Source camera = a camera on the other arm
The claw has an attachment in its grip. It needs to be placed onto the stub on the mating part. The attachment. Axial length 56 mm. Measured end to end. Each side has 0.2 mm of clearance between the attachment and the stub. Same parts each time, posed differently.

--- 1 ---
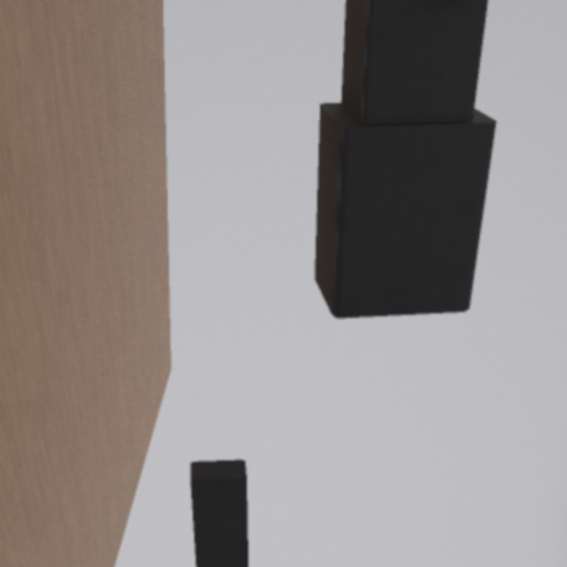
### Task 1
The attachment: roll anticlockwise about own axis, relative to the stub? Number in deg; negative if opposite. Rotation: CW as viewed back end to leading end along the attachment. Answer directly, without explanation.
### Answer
3
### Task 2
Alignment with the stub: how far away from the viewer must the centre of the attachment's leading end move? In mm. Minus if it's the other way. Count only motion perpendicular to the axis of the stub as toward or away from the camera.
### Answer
-13.0
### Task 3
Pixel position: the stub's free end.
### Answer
(218, 466)
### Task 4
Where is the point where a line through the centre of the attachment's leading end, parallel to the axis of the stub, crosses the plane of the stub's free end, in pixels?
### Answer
(379, 407)
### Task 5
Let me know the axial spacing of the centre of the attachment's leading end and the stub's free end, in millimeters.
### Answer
12.6

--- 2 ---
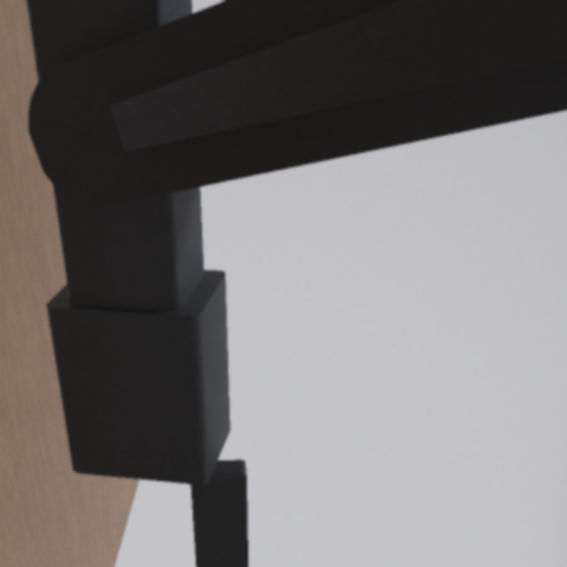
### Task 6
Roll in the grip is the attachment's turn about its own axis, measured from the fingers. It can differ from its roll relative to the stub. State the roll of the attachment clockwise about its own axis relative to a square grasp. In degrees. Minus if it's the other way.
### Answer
-14
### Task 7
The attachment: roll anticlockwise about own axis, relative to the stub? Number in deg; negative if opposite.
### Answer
-14
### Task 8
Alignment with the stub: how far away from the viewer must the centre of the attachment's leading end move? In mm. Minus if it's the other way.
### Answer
-3.4
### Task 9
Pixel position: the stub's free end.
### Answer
(218, 466)
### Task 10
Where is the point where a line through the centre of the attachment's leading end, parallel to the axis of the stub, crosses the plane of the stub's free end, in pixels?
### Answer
(154, 452)
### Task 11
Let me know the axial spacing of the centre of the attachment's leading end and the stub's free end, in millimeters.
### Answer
0.1

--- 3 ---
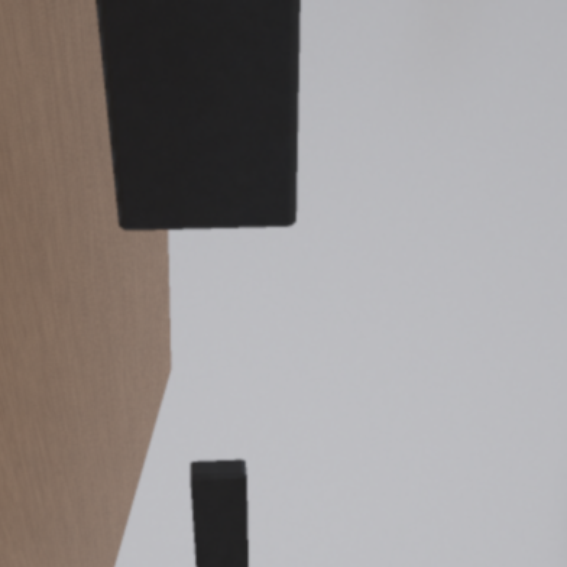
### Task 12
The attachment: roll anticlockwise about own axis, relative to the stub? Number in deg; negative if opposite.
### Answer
0
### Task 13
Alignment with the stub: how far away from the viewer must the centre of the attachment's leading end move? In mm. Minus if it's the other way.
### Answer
0.0
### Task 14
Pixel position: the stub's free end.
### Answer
(218, 466)
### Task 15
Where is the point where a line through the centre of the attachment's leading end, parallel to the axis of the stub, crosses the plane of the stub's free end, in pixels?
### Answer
(218, 466)
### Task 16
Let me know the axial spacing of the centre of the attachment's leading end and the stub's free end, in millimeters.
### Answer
24.5

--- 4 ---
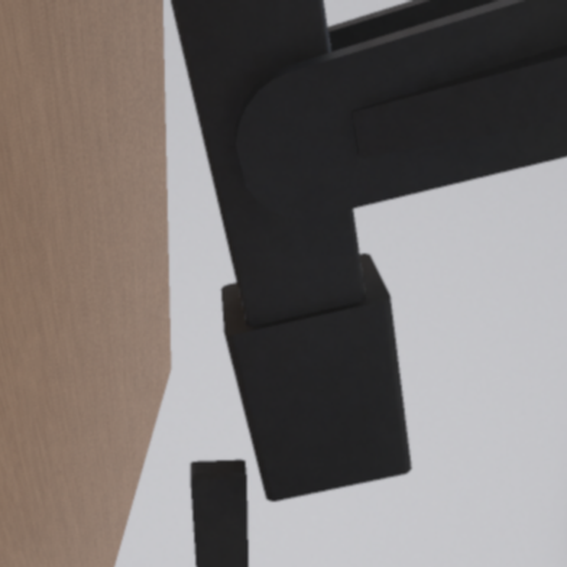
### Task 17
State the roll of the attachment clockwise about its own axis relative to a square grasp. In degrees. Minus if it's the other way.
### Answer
0
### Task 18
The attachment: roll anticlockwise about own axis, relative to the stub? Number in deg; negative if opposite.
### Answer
0
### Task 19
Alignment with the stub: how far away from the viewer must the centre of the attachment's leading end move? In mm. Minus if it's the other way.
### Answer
0.7
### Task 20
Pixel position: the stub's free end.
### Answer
(218, 466)
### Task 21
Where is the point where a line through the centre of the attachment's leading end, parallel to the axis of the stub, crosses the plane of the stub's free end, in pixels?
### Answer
(331, 470)
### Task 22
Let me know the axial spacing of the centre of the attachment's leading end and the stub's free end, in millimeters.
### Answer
1.5

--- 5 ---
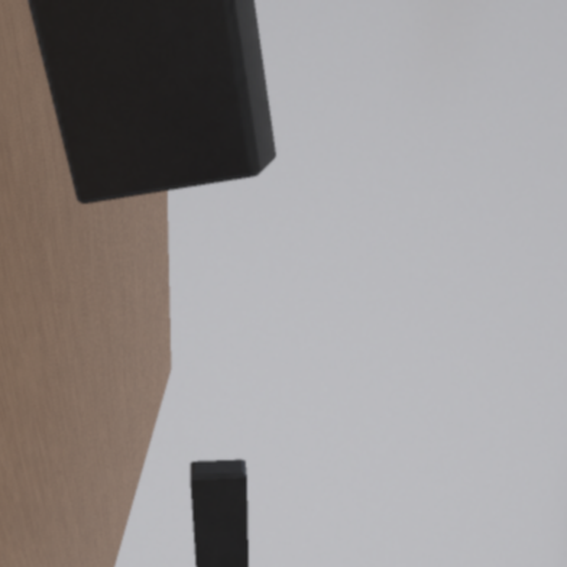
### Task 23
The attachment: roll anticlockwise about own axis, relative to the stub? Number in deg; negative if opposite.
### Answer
-10
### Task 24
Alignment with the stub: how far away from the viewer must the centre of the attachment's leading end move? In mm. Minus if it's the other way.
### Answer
3.1
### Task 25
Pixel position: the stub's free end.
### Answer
(218, 466)
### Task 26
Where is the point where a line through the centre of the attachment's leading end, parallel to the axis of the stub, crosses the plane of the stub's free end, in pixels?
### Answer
(199, 484)
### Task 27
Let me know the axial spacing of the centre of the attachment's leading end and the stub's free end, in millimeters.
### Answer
27.5

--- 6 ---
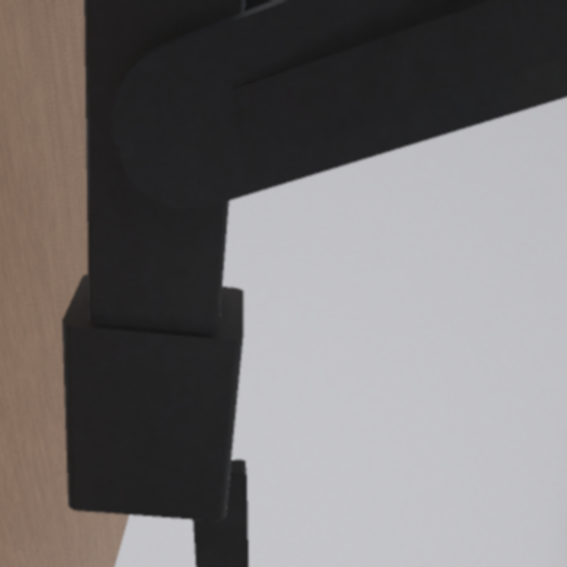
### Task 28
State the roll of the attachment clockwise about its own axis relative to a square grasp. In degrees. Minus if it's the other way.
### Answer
3
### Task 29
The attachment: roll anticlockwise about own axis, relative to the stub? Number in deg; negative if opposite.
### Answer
-3
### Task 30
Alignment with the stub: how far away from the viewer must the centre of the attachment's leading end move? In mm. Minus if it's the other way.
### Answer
5.2
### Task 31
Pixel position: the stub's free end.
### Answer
(218, 466)
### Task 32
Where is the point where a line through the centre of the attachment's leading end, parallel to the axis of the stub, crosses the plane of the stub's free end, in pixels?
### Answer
(154, 500)
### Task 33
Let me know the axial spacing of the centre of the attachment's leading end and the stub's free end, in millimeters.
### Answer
1.9
